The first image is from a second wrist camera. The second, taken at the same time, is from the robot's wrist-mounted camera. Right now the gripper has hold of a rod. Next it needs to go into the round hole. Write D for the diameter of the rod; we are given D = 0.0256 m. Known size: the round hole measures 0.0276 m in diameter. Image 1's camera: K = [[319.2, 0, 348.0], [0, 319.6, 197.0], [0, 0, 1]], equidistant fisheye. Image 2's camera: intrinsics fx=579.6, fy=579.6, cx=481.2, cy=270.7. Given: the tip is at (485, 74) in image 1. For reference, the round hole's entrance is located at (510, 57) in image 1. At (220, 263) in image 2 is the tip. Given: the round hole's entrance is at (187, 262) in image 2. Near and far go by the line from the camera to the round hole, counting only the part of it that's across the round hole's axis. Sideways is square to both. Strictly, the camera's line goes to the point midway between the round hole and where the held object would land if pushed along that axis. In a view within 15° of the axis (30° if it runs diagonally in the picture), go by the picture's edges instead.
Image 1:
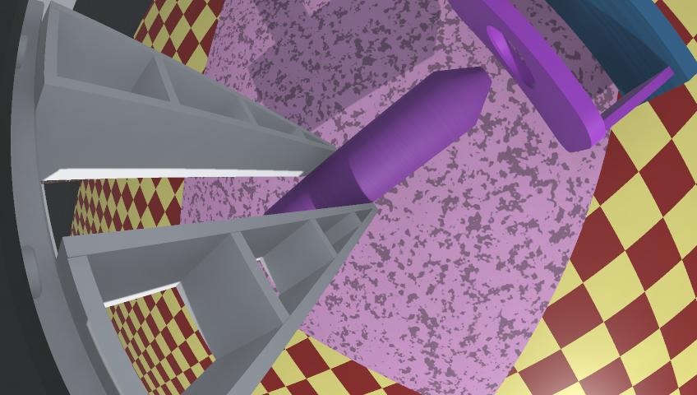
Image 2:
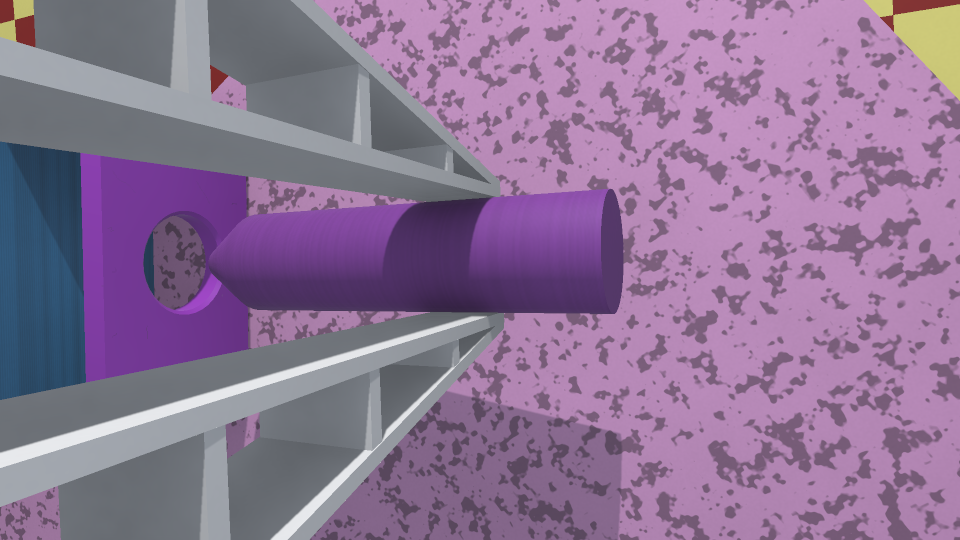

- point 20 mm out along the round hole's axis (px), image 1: (471, 86)
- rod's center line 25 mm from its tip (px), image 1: (435, 113)
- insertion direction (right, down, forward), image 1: [0.73, -0.54, -0.43]
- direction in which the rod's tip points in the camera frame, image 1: [0.75, -0.57, -0.34]
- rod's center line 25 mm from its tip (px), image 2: (291, 261)
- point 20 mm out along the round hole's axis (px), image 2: (245, 263)
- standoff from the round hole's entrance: 12.9 mm
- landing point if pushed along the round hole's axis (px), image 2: (182, 263)
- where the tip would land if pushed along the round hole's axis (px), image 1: (510, 55)
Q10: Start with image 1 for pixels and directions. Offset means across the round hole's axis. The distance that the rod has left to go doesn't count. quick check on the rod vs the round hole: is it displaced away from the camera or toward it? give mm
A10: toward the camera, 1.7 mm
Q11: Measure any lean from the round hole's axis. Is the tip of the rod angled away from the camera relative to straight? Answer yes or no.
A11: yes
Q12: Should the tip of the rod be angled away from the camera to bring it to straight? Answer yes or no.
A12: no
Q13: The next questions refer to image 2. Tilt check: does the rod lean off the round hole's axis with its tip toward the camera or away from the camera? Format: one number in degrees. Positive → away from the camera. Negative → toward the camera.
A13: 5
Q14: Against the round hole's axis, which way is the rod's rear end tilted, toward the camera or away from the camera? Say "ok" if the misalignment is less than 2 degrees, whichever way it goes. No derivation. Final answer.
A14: toward
